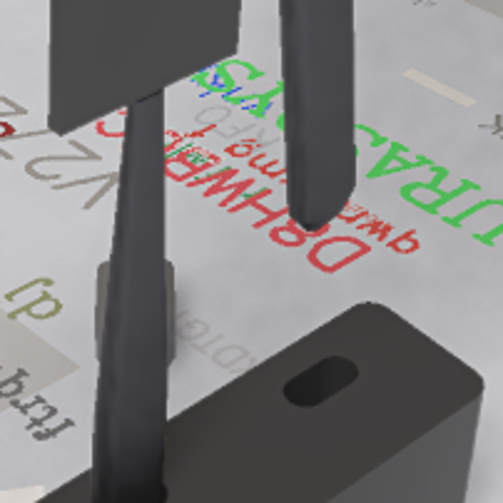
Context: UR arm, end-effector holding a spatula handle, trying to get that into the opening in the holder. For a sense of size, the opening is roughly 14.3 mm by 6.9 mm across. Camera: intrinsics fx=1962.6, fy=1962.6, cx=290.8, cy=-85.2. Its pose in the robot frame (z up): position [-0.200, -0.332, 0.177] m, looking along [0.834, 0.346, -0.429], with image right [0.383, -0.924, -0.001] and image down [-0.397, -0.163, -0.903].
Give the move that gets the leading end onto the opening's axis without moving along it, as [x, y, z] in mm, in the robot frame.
[7.3, -0.4, 0.3]

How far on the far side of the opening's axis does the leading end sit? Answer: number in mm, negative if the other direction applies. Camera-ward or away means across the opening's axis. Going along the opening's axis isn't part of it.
-6.8

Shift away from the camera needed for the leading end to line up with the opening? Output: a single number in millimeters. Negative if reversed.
6.8

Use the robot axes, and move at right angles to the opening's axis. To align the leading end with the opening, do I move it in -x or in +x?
+x

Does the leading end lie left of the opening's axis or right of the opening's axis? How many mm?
left, 2.6 mm

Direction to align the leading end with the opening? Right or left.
right

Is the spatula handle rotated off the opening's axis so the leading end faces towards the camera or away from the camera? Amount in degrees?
away, 7°

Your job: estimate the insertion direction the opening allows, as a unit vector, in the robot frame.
[0.04, 0.10, -0.99]

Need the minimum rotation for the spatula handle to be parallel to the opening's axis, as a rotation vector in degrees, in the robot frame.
[3, 8, 1]

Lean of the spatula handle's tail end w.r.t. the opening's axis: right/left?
left

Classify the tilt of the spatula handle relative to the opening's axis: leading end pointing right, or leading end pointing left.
right
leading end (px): (322, 216)
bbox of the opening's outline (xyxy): [283, 356, 358, 407]
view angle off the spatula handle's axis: 45°
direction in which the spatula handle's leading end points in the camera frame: [0.03, 0.81, 0.59]
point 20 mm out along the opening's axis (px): (331, 285)

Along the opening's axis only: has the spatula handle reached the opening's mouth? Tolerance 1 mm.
no
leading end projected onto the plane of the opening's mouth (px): (301, 409)
